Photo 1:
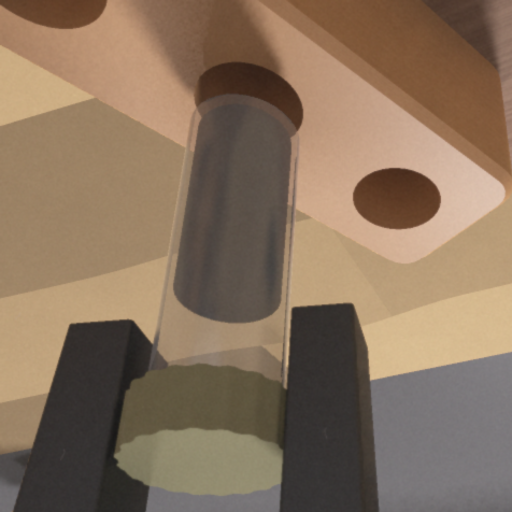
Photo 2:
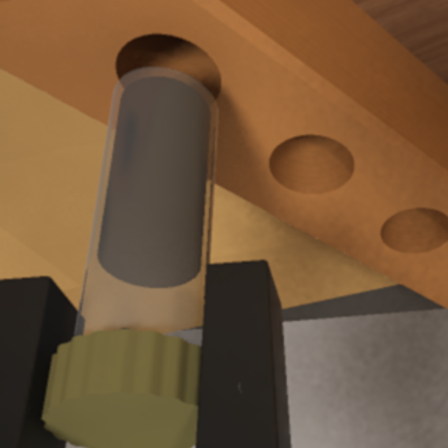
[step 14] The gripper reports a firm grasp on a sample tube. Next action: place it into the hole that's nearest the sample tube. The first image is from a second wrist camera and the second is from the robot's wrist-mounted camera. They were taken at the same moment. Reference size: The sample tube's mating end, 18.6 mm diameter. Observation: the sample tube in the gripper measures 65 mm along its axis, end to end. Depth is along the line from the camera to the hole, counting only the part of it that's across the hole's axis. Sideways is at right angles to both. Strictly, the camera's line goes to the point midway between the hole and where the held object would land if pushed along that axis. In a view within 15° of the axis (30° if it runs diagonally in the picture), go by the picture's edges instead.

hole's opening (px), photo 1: (249, 106)
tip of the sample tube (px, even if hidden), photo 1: (246, 133)
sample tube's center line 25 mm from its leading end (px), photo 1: (234, 241)
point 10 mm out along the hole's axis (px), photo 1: (245, 145)
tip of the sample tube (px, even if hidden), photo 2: (167, 103)
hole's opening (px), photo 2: (169, 76)
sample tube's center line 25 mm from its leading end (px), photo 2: (155, 209)
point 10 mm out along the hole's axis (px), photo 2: (165, 114)
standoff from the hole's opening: 7.1 mm
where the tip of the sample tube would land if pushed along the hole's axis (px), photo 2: (169, 77)
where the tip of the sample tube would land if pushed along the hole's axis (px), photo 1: (249, 106)

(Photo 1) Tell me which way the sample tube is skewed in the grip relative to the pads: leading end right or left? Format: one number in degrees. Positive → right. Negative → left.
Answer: 0.0

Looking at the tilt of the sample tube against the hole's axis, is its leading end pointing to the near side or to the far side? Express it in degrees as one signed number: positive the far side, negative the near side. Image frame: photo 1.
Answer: 0.2

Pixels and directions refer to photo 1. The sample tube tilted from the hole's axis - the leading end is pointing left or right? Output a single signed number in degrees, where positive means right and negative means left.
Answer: -0.1
